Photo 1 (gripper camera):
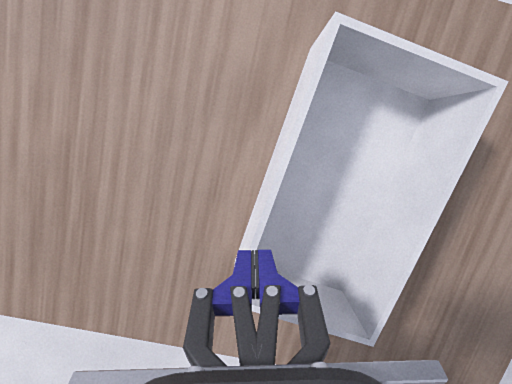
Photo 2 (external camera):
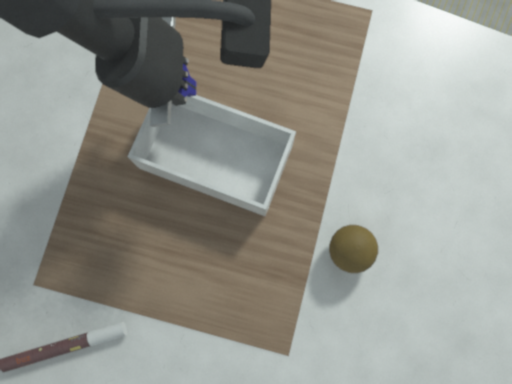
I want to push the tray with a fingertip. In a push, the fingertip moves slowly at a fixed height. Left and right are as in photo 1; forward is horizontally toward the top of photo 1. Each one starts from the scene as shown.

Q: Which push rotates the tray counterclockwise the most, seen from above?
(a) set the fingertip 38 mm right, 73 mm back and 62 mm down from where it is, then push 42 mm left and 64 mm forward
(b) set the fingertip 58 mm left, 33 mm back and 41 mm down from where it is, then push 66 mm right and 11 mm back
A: (b)

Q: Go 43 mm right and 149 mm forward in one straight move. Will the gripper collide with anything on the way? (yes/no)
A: no

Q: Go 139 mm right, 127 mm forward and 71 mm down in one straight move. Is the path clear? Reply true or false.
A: false

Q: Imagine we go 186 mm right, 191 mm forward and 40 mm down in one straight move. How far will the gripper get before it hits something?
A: About 127 mm
